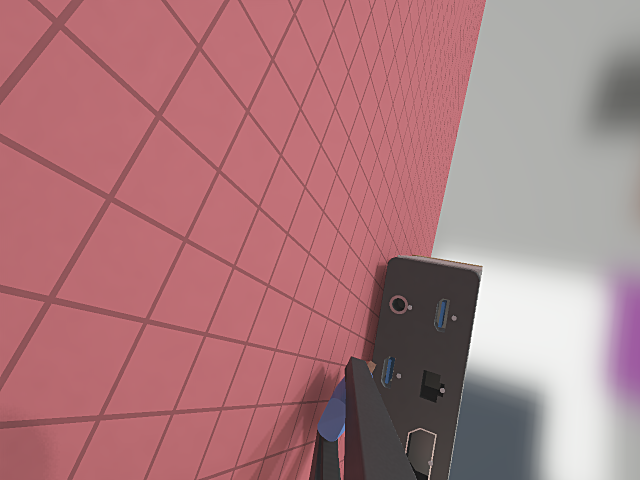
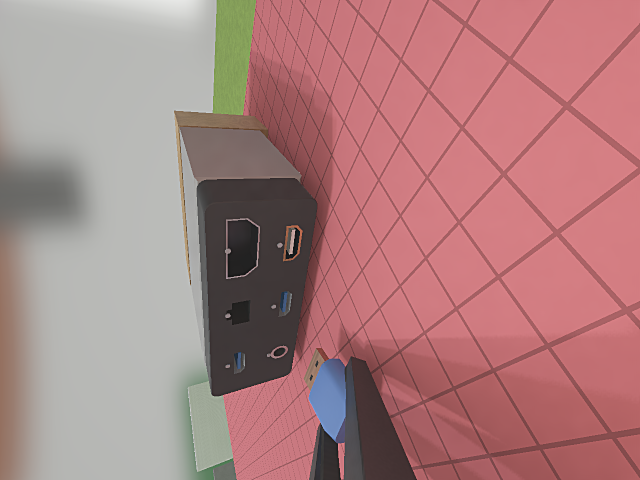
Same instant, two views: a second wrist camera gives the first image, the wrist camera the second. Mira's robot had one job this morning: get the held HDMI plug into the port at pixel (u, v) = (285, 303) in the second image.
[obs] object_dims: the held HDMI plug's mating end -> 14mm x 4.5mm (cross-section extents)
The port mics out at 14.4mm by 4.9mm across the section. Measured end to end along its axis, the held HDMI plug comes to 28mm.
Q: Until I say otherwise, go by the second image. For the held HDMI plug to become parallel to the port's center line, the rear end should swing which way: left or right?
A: left

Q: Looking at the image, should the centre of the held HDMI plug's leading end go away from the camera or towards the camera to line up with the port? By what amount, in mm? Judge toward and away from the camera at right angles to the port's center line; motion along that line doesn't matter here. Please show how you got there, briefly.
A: The second image: tip at x=314, y=363, port at x=285, y=303
The first image: tip at x=364, y=374, port at x=387, y=371
Let g be the gap along the axis, d the offset away from the second image's camera, and s the offset to the right in the second image
s ≈ 0.3 mm
In the second image it looks 25.2 mm out along the axis: 0.75 g + 0.66 d = 25.2
In the first image it looks 6.9 mm out along the axis: 0.4 g - 0.58 d + 0.71 s = 6.9
Solving: g = 27.2 mm, d = 7.2 mm
=> 7.2 mm towards

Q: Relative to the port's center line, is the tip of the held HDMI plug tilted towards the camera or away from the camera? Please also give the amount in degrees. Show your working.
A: Tip at x=314, y=363
20 mm back along its center line: x=339, y=403
If it were straight, that would be at x=337, y=410
The difference has a component of 4.7 px towards the camera
At about 1.3 px/mm, that's 4.7 / 1.3 = 3.6 mm
Its rear end leans asin(3.6 / 20) = 10° that way, so its tip points away from the camera
=> 10° away

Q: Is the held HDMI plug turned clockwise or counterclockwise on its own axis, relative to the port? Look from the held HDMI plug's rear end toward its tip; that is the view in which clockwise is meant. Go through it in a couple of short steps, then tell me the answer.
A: Across its tip, its midline runs from x=308, y=378 to x=320, y=347
Matched to the port, that would run from x=313, y=377 to x=315, y=348
So it's rolled about 19° clockwise
=> clockwise

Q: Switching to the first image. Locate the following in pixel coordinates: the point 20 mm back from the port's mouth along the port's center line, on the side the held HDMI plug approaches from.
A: x=374, y=387

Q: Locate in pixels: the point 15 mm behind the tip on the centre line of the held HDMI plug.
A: x=349, y=396

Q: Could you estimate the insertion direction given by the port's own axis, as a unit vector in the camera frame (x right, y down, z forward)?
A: [0.42, 0.07, 0.90]

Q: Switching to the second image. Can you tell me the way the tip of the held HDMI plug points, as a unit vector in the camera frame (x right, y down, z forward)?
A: [-0.45, -0.35, 0.82]

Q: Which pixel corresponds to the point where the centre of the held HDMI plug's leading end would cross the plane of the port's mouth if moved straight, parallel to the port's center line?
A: x=290, y=313

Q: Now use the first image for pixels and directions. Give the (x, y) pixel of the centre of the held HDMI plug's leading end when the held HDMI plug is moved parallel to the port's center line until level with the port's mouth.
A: x=383, y=355
